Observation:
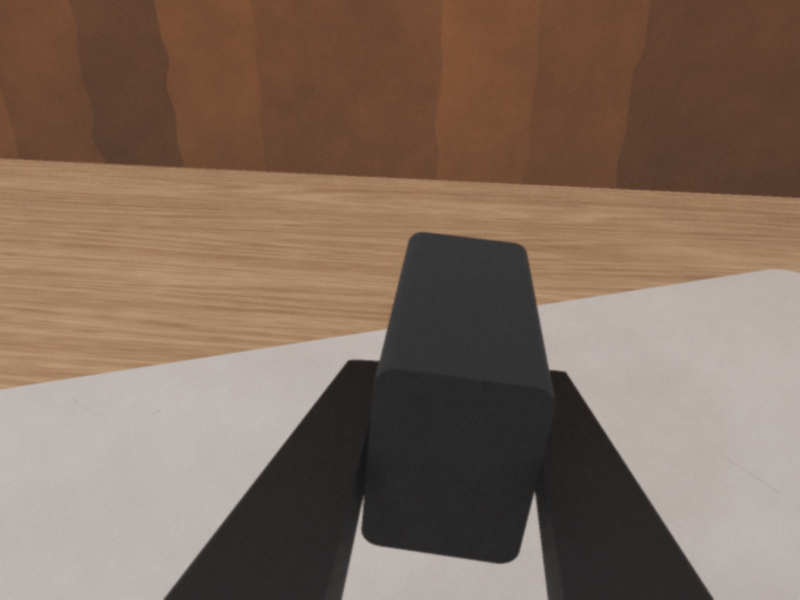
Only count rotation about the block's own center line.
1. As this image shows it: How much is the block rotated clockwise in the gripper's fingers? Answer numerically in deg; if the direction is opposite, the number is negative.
5
